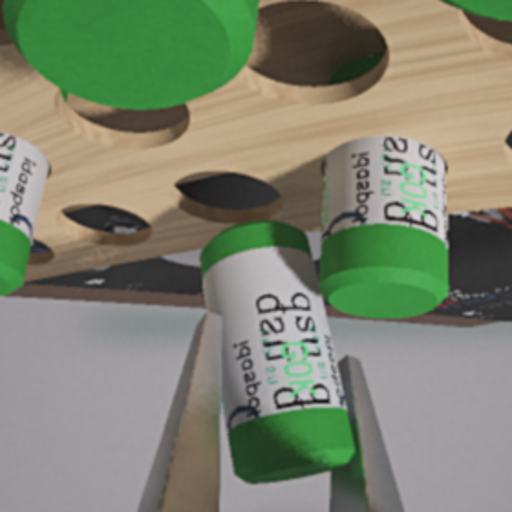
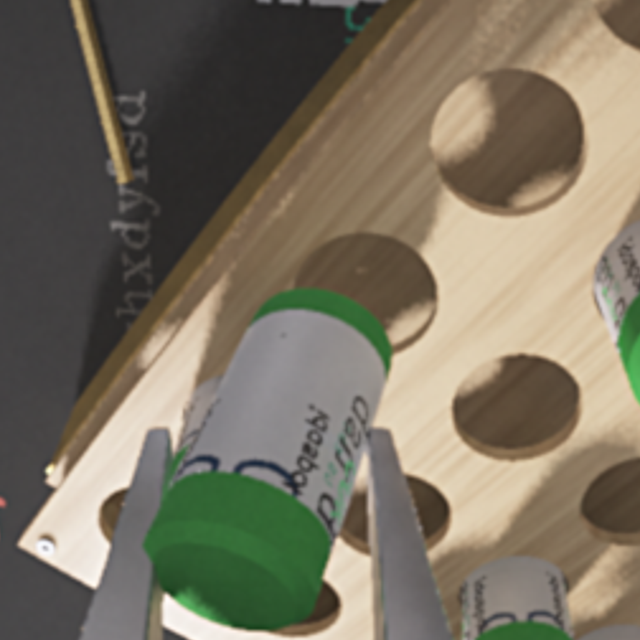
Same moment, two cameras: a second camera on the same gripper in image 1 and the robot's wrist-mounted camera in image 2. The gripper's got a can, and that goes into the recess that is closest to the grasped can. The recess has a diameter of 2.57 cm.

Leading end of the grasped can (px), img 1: (252, 243)
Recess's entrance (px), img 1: (226, 199)
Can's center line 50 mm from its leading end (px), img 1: (295, 468)
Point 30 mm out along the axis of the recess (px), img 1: (212, 325)
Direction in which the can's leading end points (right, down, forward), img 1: [-0.19, -0.93, 0.30]
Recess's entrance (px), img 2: (365, 298)
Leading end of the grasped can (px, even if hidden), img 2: (324, 338)
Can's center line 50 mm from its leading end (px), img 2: (224, 583)
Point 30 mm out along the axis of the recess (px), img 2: (359, 398)
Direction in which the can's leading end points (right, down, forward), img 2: [0.29, -0.72, 0.63]
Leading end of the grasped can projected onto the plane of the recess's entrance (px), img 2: (328, 308)
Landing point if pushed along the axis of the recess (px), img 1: (256, 202)
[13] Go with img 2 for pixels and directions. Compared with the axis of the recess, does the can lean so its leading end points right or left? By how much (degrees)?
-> Right, 11°
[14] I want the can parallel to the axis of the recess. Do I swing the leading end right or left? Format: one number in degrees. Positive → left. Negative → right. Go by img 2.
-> 11
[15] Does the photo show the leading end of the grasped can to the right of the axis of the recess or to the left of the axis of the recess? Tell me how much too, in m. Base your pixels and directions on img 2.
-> Left, 0.0064 m
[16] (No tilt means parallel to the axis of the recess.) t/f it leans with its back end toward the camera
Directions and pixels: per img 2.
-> false
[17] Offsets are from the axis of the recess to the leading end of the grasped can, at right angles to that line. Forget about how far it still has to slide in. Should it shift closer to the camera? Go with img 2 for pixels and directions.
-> Yes
